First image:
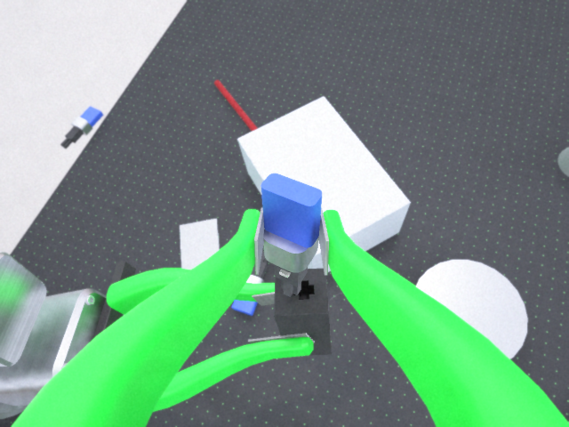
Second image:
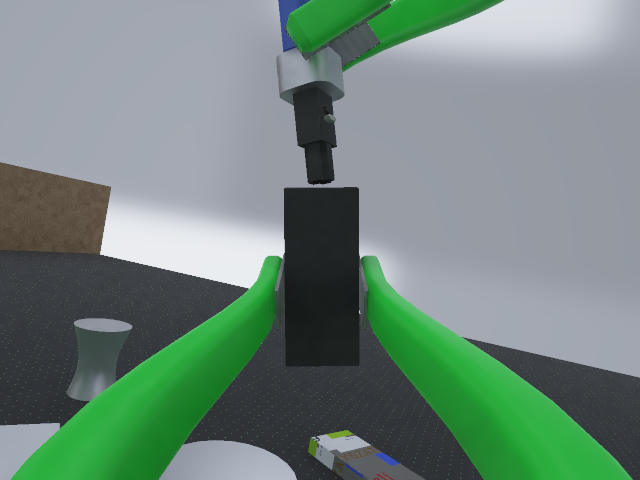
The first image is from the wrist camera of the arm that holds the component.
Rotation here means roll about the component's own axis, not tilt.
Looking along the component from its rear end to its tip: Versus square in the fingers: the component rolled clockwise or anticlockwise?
Clockwise
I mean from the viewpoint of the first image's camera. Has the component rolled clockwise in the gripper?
Yes
